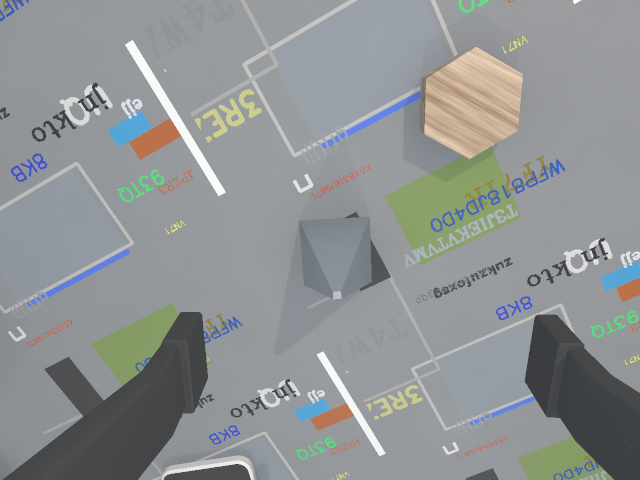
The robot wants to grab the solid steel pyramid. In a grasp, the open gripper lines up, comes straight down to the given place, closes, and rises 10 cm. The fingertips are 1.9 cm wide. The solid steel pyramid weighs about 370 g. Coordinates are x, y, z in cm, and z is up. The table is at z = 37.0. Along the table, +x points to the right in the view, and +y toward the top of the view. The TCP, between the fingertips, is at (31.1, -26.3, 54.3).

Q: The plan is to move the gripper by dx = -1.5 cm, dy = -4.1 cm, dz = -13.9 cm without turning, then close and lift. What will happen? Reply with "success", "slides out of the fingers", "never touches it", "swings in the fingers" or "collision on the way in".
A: success

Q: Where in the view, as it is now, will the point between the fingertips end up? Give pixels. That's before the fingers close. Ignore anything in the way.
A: (322, 279)

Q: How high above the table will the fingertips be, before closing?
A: 3.4 cm

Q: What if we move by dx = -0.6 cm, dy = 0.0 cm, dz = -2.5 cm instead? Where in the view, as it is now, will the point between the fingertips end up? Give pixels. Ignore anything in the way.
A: (343, 306)

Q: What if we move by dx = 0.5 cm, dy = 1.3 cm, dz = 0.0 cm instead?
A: (386, 307)

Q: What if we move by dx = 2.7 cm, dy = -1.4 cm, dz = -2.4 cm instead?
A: (440, 346)

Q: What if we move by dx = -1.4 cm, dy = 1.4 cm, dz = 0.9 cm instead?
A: (314, 320)

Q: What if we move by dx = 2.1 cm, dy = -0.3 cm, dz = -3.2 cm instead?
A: (420, 306)

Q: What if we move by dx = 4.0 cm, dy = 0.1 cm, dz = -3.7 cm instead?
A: (473, 289)

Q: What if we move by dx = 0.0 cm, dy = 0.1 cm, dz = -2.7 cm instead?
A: (360, 301)

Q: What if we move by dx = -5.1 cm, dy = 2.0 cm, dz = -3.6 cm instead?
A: (213, 237)
